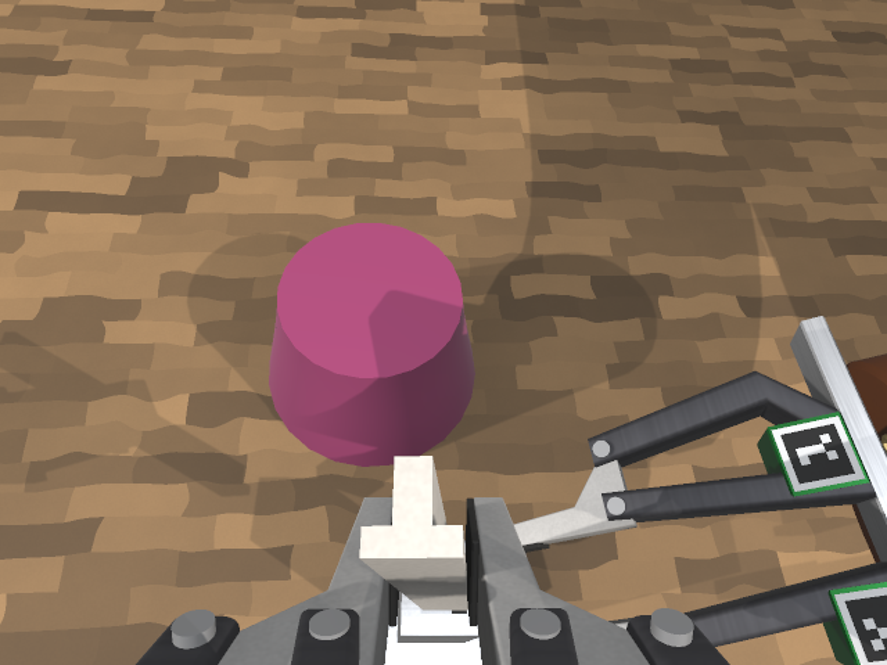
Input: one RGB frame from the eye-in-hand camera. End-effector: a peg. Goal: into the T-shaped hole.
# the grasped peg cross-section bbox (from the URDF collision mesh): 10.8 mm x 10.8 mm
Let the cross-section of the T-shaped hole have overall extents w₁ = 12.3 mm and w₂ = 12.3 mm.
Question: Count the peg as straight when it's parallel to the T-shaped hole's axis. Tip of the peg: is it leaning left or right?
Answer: Right.

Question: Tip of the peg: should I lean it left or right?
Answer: Left.

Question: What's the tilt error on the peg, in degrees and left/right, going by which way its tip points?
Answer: 7° right

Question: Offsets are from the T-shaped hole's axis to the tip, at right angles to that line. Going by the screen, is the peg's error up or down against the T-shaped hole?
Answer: The error is down on the screen.

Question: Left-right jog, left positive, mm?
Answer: -1.2 mm
